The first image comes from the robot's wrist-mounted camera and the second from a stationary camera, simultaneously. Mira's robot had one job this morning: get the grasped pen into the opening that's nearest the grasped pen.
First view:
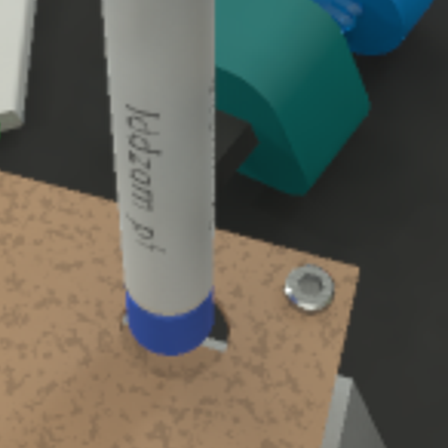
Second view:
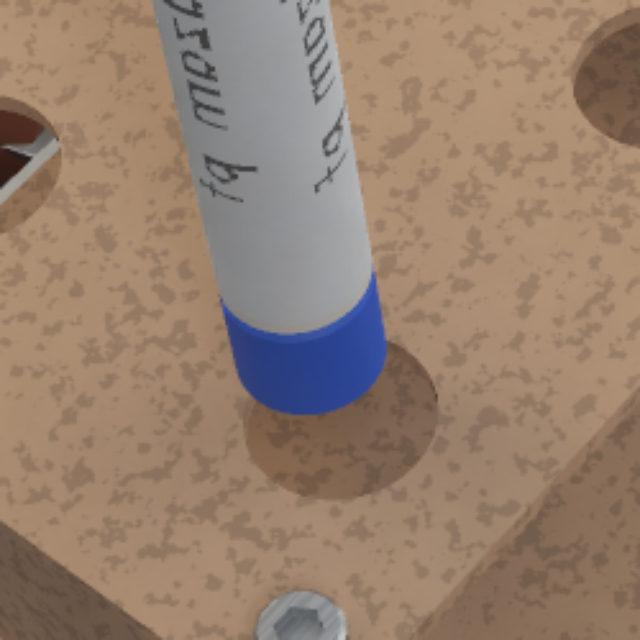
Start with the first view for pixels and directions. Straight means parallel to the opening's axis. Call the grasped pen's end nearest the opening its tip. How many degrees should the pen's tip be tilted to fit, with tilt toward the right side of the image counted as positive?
-2°
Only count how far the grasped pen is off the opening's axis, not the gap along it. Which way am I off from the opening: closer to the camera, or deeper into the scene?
Closer to the camera.
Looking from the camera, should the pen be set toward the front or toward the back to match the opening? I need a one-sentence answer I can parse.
It should be set toward the back.
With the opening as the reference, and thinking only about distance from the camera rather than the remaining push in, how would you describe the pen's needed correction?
Further from the camera
